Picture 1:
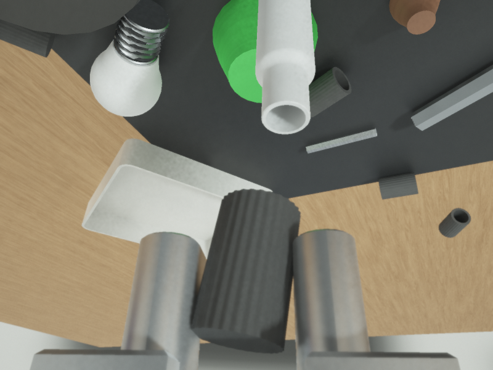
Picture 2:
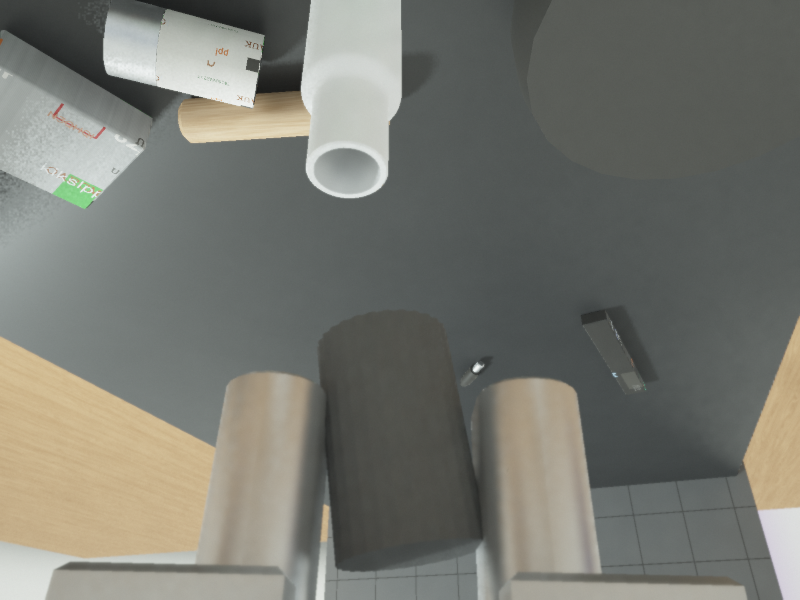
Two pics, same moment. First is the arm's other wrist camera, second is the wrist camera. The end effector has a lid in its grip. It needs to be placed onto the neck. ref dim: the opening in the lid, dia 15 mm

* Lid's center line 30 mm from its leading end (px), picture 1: (236, 335)
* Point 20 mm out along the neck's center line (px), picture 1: (286, 174)
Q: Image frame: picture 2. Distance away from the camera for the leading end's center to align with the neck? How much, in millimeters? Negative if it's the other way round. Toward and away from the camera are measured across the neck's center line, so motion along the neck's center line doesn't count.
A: -2.4
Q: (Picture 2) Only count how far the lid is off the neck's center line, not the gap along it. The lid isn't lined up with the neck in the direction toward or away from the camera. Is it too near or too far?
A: Too far
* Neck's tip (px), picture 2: (347, 172)
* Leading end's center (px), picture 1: (260, 210)
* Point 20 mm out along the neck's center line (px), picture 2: (341, 265)
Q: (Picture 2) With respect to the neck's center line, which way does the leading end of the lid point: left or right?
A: Left
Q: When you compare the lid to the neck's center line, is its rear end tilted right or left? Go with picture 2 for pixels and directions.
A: Right
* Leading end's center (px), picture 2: (382, 342)
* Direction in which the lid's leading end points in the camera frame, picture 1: [0.18, -0.83, 0.52]
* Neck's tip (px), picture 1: (285, 119)
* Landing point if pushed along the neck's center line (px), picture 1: (263, 113)
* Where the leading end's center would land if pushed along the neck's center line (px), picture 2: (384, 183)
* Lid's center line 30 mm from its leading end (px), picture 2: (411, 546)
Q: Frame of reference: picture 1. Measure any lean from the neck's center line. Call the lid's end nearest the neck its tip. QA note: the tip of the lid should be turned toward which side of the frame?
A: Left
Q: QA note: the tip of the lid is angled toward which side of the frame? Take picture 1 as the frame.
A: Right
